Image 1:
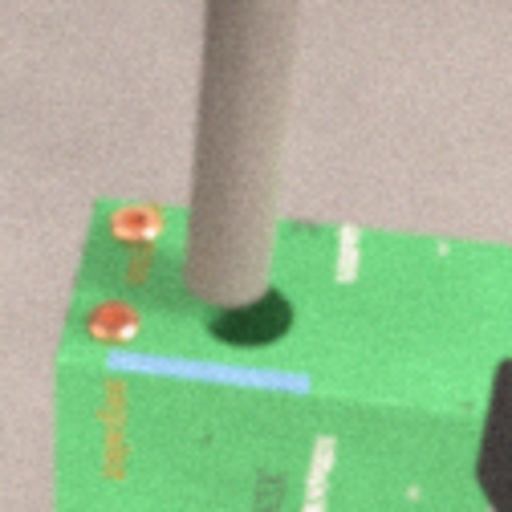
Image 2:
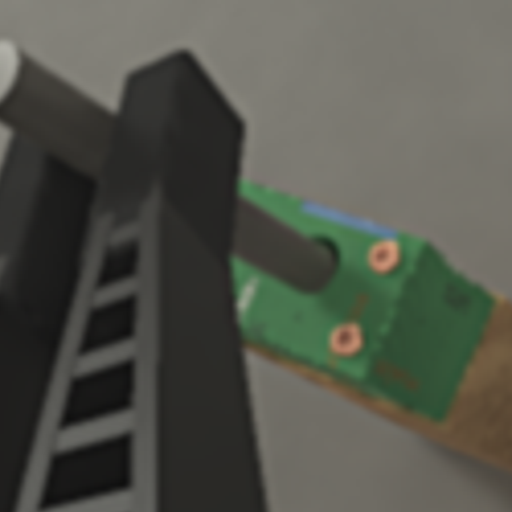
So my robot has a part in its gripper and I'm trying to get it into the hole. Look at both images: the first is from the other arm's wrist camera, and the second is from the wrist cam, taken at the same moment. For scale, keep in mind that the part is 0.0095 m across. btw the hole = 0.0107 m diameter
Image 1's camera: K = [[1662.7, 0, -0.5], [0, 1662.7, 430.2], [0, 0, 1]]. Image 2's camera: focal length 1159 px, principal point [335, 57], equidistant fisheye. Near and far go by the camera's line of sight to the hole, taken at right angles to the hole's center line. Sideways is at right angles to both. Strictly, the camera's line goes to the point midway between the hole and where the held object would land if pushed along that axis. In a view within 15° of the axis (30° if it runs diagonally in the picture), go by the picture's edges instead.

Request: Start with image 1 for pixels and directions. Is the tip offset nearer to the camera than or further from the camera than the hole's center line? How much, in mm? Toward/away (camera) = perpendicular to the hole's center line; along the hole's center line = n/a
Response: 2.0 mm further
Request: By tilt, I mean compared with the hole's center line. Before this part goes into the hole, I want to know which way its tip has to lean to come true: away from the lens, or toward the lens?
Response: Away from the lens
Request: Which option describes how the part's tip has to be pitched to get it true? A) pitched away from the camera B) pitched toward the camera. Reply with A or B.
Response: A
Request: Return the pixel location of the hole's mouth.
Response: [245, 313]
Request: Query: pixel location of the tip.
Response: [225, 277]
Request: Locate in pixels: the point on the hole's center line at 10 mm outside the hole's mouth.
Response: [253, 246]
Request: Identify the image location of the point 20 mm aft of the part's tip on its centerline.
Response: [242, 129]
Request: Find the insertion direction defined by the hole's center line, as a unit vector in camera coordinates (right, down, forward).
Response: [0.03, 0.66, 0.76]
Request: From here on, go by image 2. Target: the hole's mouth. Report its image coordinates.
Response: [313, 262]
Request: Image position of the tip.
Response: [312, 270]
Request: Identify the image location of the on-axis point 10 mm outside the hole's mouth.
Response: [285, 243]
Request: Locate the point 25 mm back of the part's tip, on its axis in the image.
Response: [233, 223]
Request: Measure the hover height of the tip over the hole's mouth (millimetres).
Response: 3.2
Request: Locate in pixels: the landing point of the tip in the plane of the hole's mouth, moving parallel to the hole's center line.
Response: [320, 275]
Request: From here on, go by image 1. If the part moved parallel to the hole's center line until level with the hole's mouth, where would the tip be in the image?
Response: [223, 298]
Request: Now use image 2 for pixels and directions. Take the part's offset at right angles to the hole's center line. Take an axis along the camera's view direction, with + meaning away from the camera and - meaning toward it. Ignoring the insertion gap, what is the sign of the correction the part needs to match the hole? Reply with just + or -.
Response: +
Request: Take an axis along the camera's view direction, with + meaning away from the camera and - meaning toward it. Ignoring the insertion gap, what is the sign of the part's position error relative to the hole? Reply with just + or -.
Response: -
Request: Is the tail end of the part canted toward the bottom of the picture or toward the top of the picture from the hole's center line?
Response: Down
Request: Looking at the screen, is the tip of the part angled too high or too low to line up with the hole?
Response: Too high
